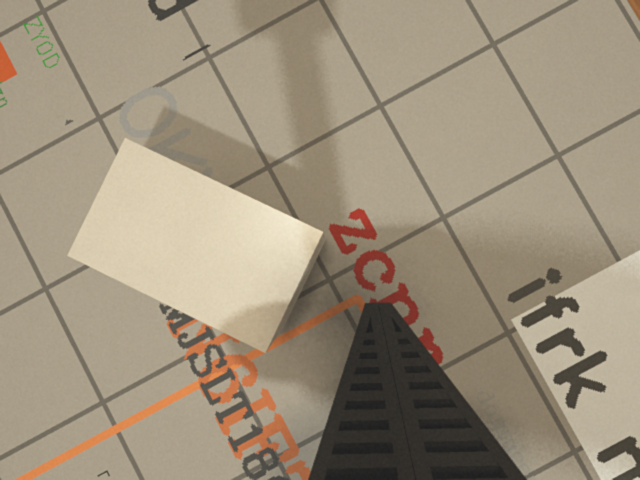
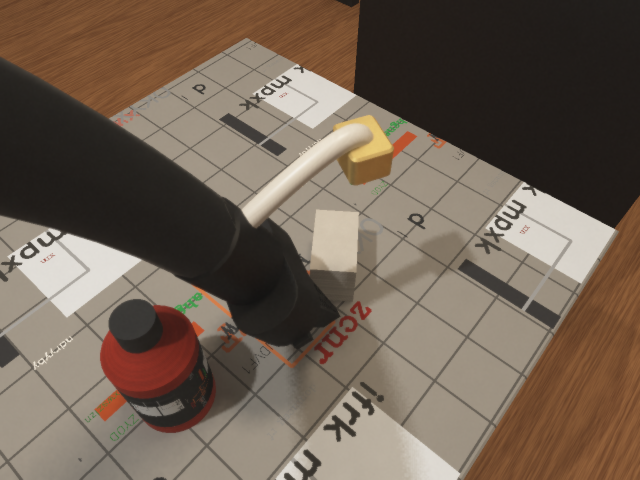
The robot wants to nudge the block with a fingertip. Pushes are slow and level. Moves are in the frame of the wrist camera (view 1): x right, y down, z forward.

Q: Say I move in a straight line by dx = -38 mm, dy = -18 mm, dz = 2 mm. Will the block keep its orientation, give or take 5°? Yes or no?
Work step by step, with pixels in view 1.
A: The push goes from [377, 322] to [269, 270].
In view 1, it goes mostly left.
The center of mass is at [216, 245].
The push's line passes through the center of mass.
Pushing left, through the center of mass, slides it with almost no turn.
Answer: Yes

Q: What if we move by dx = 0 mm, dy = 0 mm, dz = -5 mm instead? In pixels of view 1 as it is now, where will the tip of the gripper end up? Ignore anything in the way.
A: [379, 325]

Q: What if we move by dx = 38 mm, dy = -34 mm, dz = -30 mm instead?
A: [525, 221]

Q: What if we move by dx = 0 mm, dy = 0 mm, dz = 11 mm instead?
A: [373, 317]

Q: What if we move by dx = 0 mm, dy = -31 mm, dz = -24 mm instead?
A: [388, 233]

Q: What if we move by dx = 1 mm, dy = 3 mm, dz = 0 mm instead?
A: [379, 332]
